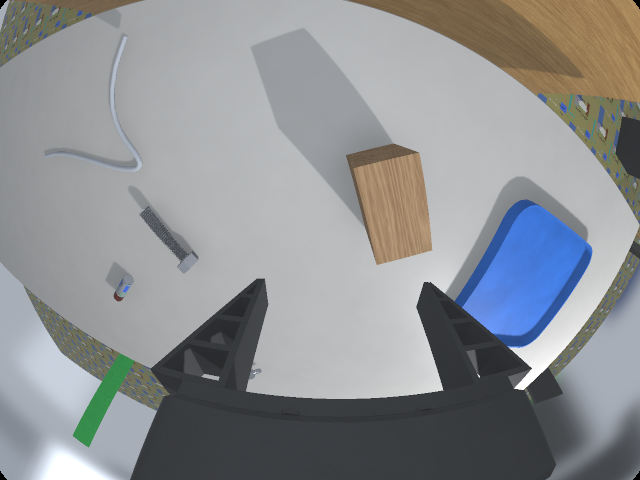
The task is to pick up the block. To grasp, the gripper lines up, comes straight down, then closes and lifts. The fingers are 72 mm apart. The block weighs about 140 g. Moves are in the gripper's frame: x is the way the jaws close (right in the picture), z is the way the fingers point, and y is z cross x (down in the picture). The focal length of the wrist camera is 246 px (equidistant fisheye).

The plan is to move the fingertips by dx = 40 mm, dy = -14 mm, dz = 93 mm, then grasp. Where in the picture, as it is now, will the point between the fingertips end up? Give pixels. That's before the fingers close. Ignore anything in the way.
[390, 204]

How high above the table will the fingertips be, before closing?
48 mm

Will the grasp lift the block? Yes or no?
Yes
